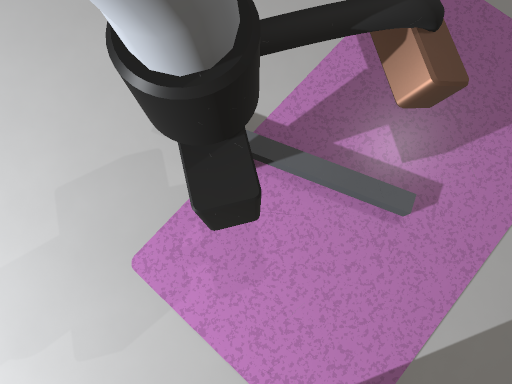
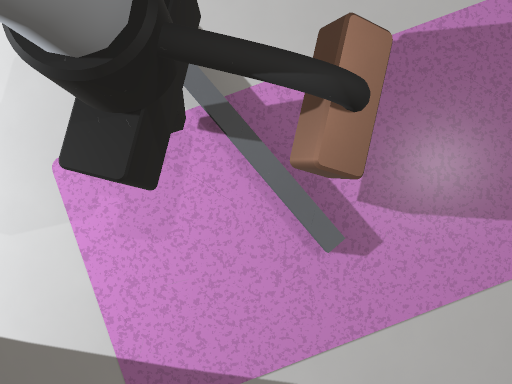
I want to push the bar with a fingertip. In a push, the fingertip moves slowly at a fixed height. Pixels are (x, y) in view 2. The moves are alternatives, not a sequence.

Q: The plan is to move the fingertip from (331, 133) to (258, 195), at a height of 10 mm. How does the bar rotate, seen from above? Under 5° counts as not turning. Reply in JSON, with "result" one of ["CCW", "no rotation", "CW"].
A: {"result": "CW"}

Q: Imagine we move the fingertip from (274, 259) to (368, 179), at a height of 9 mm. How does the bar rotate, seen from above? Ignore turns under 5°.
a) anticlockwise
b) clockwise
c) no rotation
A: a

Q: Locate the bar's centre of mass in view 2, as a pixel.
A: (242, 136)

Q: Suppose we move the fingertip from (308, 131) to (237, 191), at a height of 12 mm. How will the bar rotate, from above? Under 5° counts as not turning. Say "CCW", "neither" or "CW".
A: CW

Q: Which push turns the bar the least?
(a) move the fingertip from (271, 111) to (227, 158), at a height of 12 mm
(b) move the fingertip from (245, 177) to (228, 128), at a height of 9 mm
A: (b)

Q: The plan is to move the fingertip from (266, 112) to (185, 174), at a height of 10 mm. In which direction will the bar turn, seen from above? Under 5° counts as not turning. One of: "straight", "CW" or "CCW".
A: CCW
